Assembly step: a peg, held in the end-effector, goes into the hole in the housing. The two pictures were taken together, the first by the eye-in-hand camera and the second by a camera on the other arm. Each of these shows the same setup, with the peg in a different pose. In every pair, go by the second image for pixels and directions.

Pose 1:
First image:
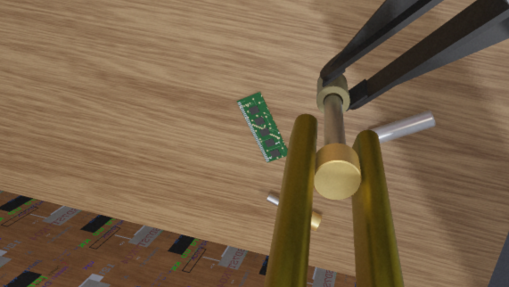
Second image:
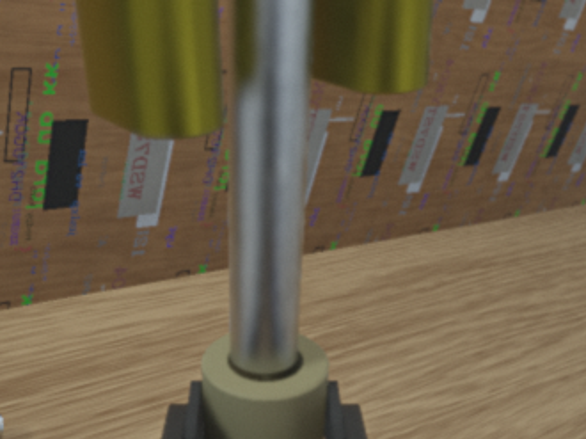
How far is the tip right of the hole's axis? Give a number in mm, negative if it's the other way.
-0.3
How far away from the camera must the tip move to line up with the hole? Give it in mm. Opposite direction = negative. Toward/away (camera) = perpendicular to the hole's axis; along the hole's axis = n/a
-0.4
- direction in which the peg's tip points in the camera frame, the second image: [-0.02, 0.78, 0.62]

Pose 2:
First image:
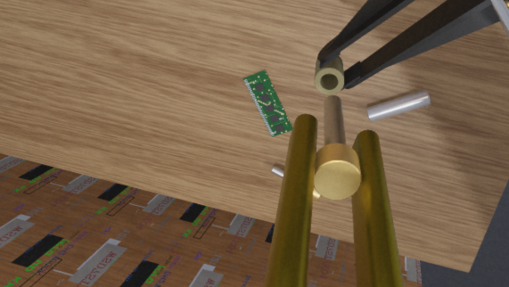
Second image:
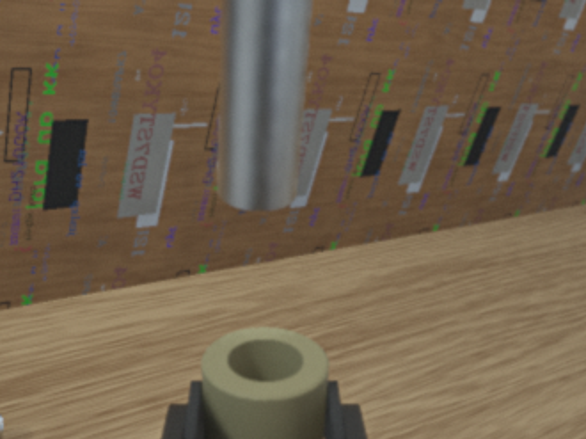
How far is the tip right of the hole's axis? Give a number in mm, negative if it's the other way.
-1.5
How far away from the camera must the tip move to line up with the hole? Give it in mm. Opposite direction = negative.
1.6
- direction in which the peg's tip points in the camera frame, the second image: [-0.06, 0.75, 0.66]

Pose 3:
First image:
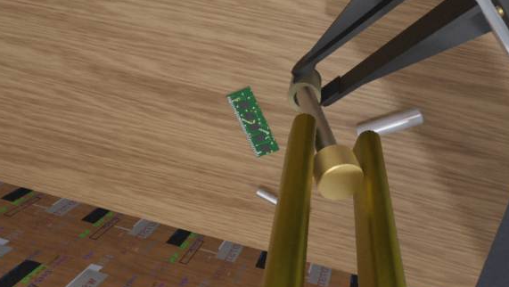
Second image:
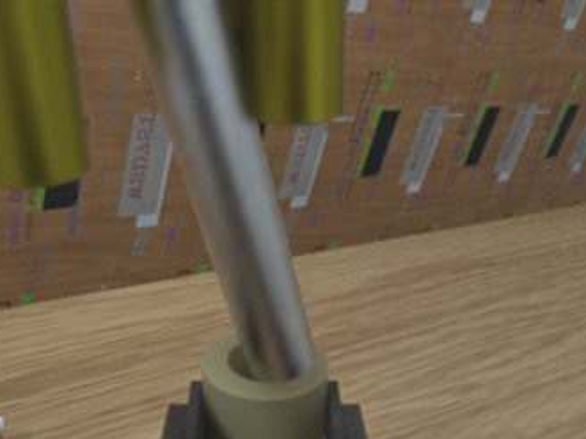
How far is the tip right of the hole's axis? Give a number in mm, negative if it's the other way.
2.3
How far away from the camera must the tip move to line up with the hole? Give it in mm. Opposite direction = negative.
3.3
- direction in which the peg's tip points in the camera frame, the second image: [0.22, 0.67, 0.71]

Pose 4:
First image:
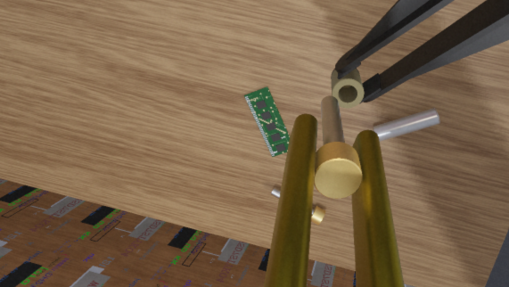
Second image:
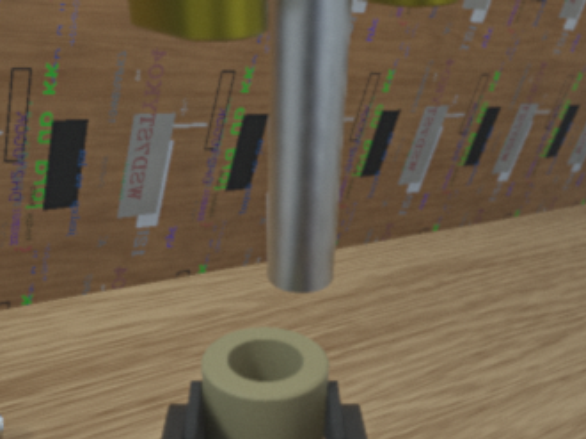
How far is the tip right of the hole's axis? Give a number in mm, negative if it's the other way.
4.7
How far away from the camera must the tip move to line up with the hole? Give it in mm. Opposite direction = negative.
-9.6
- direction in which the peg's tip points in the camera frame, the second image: [-0.01, 0.76, 0.65]

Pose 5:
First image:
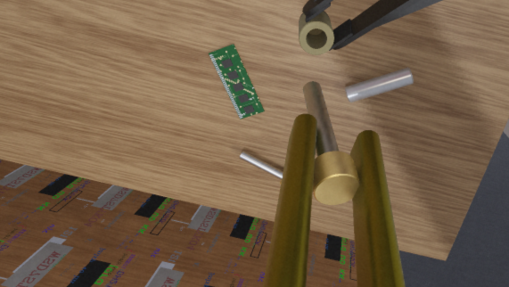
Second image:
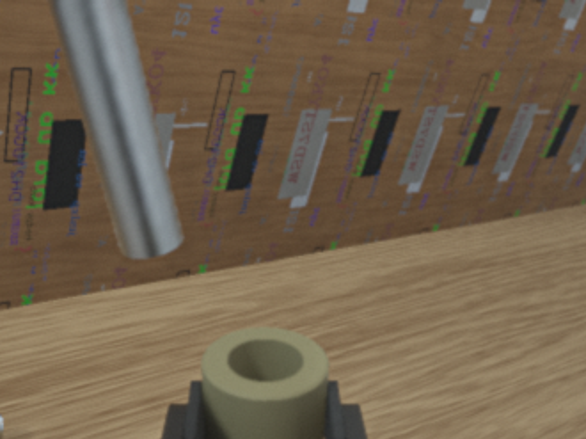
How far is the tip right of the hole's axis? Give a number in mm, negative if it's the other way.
-16.3
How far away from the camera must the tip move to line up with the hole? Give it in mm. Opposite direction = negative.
-18.2
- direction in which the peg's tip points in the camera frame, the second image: [0.16, 0.77, 0.62]

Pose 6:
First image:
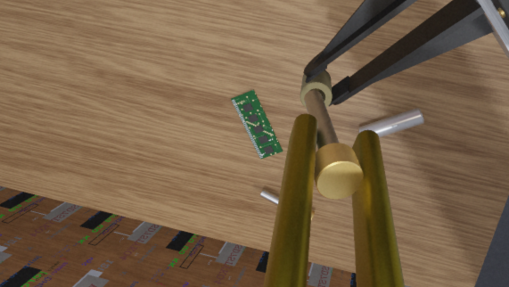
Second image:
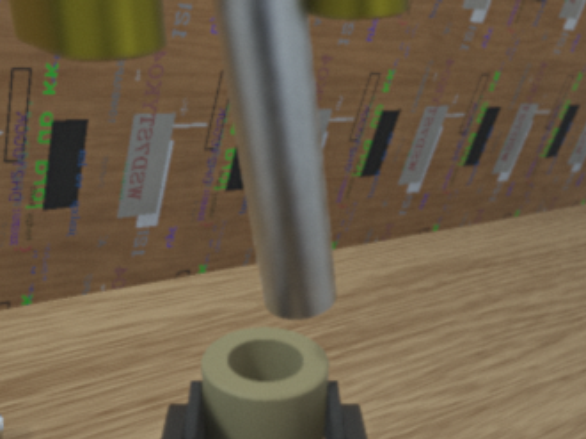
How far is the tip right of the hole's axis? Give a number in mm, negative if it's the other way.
4.6
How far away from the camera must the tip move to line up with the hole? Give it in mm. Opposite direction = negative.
1.9
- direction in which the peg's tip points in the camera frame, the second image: [0.14, 0.71, 0.69]
